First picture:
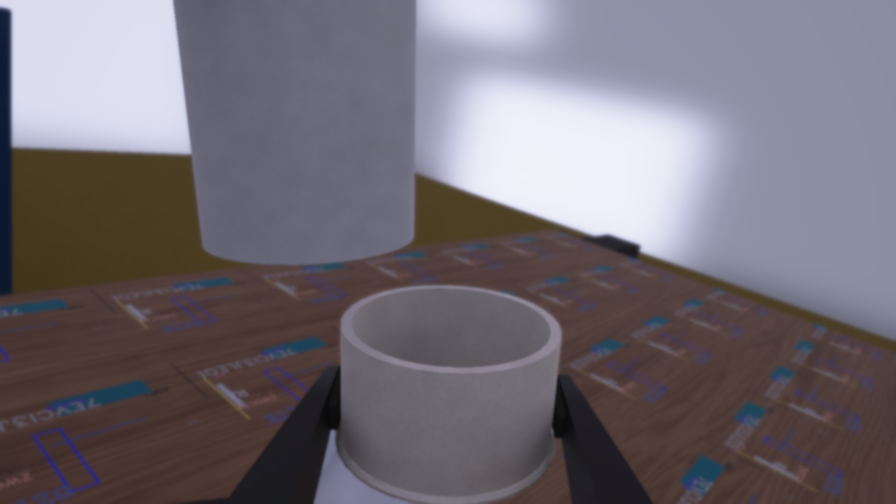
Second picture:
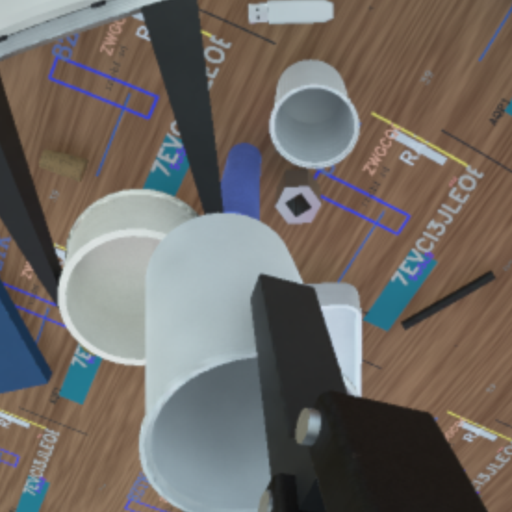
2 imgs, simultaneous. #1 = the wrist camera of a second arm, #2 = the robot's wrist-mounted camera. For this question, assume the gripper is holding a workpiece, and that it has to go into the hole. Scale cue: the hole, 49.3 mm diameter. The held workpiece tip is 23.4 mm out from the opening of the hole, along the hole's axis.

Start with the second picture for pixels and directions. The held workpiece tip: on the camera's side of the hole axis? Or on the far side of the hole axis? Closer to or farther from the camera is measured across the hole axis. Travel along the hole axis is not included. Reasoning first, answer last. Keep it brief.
The second picture: tip at [220, 280], hole at [136, 301]
The first picture: tip at [312, 236], hole at [451, 321]
Let g be the gap along the axis, d the offset away from the second picture's camera, and s the offset to the right in the second picture
s ≈ 26.8 mm
In the second picture it looks -8.0 mm out along the axis: 0.51 g + 0.85 d - 0.09 s = -8.0
In the first picture it looks 16.8 mm out along the axis: 0.92 g + 0.37 d + 0.1 s = 16.8
Solving: g = 23.7 mm, d = -20.8 mm
Answer: camera's side
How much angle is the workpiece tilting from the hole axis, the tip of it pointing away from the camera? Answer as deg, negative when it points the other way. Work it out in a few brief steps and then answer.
If it were straight, the workpiece would be seen about 29° from end-on
It's seen about 30° from end-on
Its rear end leans 30 - 29 = 1° away from the camera, so its tip points towards the camera
Answer: -1
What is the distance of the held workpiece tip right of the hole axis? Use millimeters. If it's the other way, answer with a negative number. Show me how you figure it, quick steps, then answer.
Tip at [220, 280], hole at [136, 301]
Gap along the axis ≈ 23.4 mm
Pushed straight in, it lands at [215, 246]
Its miss has a component of 80.0 px right
Scale that way ≈ 2.99 px/mm
Offset = 80.0 / 2.99 = 26.8 mm
Answer: 26.8
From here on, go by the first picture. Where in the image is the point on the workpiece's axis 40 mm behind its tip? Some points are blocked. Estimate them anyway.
[301, 43]
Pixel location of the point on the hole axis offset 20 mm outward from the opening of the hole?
[455, 244]
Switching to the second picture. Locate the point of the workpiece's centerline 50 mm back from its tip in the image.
[242, 383]
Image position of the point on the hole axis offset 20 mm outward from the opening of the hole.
[134, 333]
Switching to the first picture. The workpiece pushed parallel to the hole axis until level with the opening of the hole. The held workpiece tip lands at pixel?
[313, 335]
